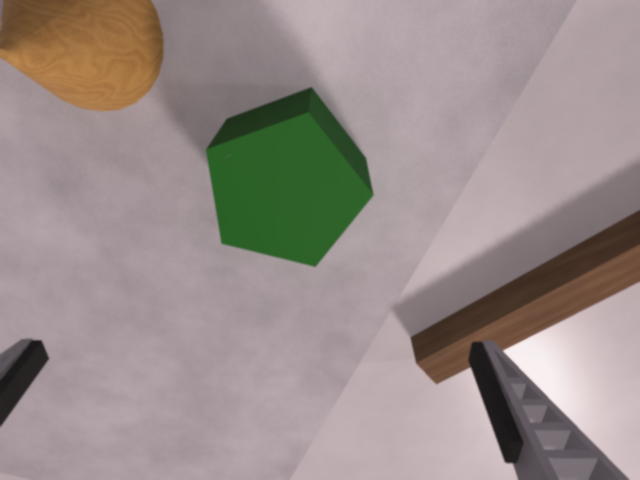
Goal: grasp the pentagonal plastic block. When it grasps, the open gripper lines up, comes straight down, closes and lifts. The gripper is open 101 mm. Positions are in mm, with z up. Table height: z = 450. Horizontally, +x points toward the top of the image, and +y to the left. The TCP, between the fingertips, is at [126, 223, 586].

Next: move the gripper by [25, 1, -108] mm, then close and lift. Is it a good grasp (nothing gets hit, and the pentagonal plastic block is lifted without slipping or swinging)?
No

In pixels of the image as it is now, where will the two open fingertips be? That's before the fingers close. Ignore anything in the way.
[162, 120] and [407, 119]

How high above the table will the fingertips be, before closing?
28 mm
